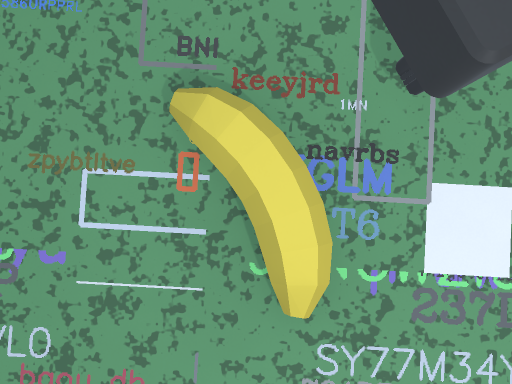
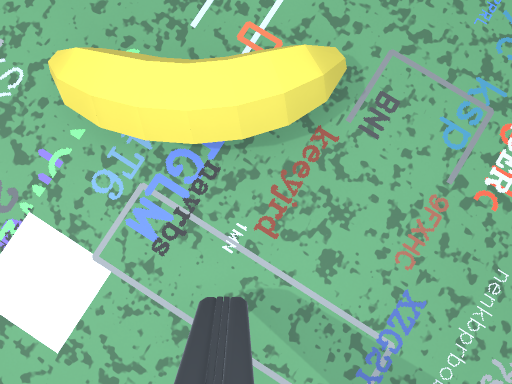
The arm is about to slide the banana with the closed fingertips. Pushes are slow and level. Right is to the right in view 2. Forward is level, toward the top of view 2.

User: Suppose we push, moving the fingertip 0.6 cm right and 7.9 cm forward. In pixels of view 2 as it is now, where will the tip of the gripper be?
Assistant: (245, 42)

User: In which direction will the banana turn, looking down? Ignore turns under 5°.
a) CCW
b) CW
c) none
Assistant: a
